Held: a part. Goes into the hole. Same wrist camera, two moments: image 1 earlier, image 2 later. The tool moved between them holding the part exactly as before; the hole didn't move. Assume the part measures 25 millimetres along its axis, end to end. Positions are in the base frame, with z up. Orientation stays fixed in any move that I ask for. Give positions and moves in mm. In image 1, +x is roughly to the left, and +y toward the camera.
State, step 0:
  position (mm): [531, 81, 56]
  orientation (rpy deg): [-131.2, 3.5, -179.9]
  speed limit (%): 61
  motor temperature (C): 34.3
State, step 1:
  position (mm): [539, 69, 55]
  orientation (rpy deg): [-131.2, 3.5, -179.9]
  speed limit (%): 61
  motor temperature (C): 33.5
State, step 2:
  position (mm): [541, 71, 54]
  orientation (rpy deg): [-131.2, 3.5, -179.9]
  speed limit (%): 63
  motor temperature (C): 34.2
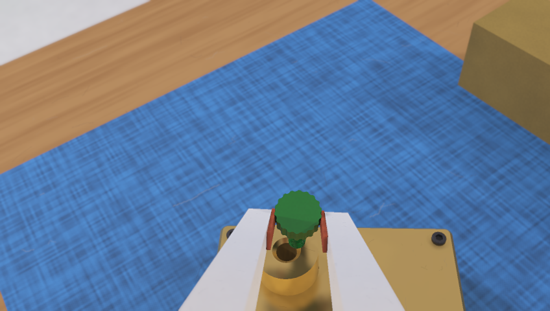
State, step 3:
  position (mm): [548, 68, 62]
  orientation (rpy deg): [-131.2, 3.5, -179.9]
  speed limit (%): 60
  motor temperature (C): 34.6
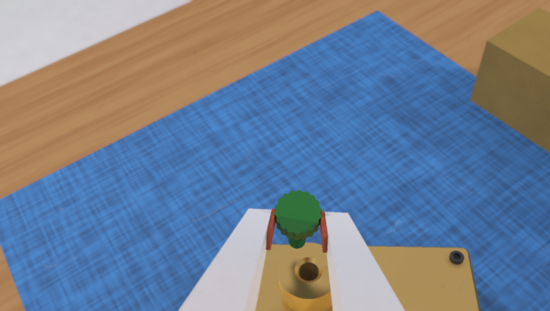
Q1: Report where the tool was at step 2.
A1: [541, 71, 54]
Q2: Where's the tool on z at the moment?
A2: 62 mm
